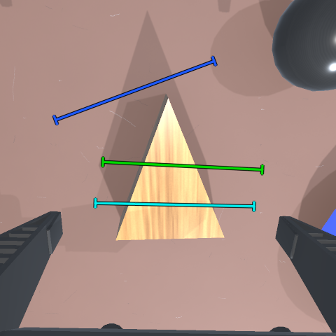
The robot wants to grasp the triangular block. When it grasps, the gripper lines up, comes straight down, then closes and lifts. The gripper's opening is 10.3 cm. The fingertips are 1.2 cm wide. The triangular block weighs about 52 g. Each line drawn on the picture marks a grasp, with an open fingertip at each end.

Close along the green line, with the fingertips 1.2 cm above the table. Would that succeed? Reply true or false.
true
